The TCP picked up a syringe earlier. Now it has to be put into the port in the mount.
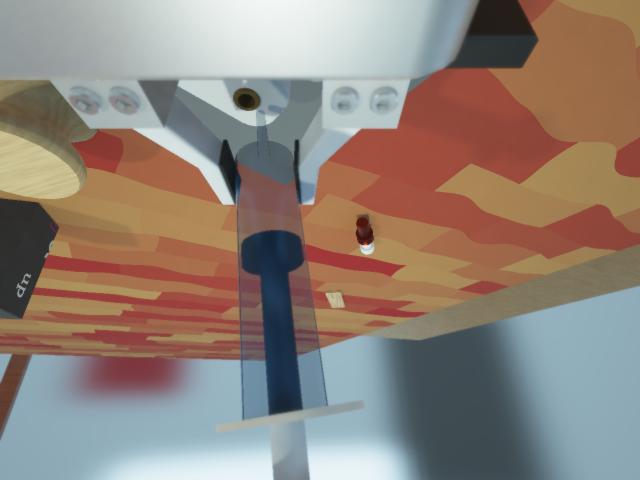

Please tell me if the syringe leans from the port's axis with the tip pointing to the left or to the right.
left
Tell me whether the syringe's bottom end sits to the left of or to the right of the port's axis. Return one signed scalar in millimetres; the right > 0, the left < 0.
+5.4
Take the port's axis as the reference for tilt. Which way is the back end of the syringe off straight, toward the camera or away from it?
Toward the camera, by 2°.
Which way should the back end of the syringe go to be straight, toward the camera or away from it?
Away from the camera, by 2°.
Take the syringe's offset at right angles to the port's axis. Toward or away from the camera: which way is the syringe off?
Away from the camera
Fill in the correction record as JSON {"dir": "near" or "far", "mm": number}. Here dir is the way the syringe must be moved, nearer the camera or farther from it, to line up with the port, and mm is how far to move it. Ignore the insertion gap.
{"dir": "near", "mm": 1.2}
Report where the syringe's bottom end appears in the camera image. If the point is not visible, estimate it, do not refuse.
x=260, y=113
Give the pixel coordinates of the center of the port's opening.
x=246, y=101
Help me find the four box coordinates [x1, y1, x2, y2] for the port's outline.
[237, 94, 255, 108]
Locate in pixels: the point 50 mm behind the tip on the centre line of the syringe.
x=270, y=231
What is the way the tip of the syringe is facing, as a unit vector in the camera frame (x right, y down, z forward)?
[-0.15, -0.87, 0.48]
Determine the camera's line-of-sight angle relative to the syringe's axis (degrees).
41°
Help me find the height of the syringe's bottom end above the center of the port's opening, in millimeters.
3.8 mm
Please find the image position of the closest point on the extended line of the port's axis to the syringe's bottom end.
x=245, y=108
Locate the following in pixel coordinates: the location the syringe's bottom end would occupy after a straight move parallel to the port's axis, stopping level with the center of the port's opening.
x=261, y=106
